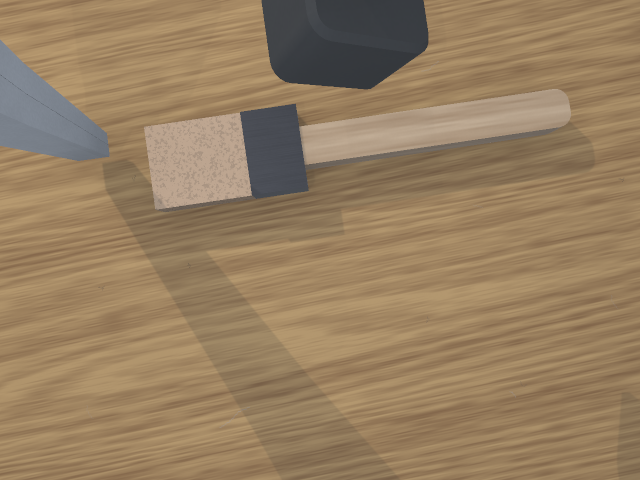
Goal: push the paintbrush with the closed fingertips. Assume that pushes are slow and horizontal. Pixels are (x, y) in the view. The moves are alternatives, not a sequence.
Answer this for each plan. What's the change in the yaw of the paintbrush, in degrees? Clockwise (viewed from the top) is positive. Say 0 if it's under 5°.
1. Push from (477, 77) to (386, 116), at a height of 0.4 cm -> 0
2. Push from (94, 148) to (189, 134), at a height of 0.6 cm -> 0
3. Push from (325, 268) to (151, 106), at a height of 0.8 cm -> 24
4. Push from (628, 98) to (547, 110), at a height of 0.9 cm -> 0
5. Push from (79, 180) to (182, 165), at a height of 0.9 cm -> 0
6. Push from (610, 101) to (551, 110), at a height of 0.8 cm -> 0
